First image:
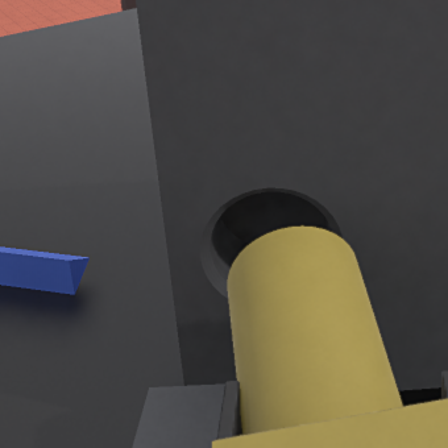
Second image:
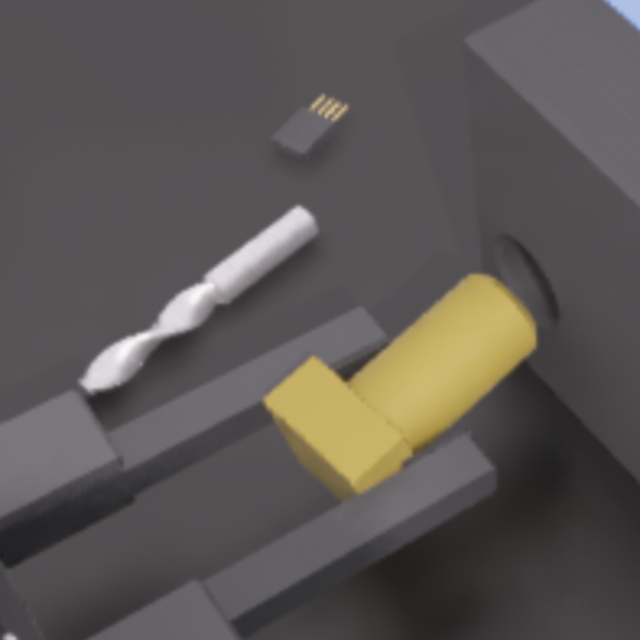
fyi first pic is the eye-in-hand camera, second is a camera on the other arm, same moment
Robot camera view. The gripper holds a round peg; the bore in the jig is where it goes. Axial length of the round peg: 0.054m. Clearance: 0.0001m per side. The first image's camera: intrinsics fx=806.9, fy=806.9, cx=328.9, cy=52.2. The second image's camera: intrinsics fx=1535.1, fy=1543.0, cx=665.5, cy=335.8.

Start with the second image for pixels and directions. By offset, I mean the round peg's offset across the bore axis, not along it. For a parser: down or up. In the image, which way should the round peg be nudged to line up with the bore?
up

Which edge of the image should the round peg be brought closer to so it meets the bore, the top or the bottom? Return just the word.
top

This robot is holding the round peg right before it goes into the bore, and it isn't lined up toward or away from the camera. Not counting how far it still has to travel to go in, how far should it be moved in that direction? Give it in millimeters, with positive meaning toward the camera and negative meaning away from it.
-2.7 mm

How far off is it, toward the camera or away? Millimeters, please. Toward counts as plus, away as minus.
+2.7 mm

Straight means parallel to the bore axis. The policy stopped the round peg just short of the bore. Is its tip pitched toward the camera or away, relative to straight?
Its tip is pitched toward the camera.

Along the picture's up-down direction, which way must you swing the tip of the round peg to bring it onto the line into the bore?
Downward

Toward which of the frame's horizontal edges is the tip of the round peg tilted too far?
Toward the top edge
